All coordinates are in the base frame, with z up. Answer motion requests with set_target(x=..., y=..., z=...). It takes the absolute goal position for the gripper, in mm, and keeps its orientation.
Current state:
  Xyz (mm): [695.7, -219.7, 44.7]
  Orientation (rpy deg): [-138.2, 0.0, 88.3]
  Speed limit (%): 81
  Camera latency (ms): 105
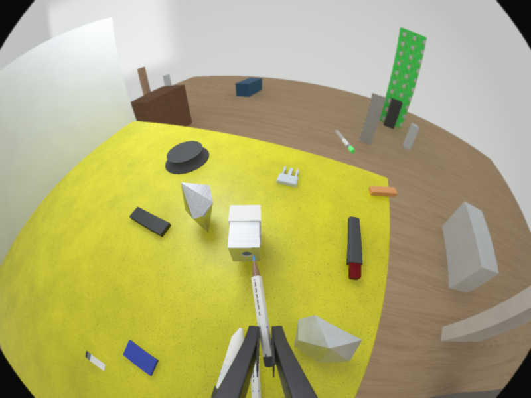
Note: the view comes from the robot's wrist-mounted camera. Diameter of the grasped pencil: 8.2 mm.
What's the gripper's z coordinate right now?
44.7 mm
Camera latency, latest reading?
105 ms
